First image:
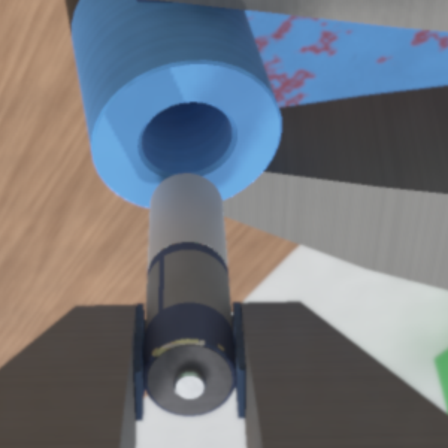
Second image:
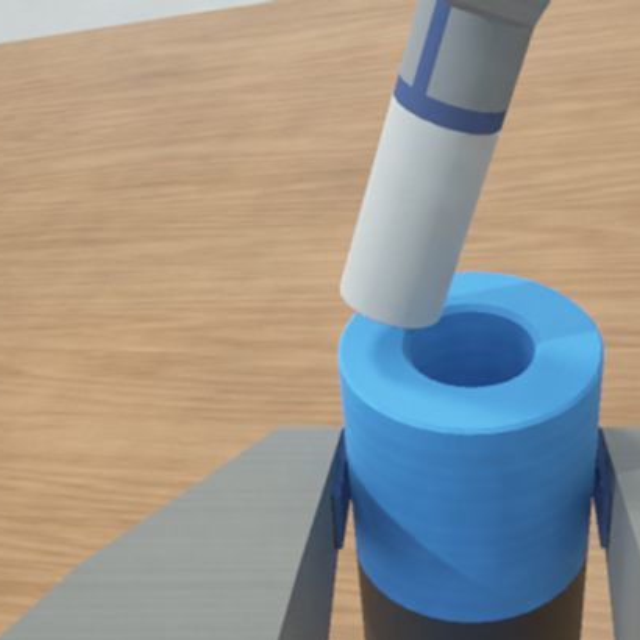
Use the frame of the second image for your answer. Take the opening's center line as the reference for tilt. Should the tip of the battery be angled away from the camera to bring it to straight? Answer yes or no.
yes
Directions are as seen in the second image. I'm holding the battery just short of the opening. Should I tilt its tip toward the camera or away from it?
Away from the camera.
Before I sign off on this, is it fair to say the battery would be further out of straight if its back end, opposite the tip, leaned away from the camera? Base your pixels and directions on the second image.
Yes
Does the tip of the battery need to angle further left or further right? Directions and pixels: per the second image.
Further right
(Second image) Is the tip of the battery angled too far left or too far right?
Too far left
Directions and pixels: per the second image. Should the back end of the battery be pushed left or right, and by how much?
Left, 17.4°
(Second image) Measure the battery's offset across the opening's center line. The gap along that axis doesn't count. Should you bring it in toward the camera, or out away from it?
In toward the camera
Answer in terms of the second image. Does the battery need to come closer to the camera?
Yes.
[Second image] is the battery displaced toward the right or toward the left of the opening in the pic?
toward the left
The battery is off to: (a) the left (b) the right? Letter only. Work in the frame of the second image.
a
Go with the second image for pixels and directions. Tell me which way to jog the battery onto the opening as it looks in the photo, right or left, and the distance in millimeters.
Right, 8.2 millimeters
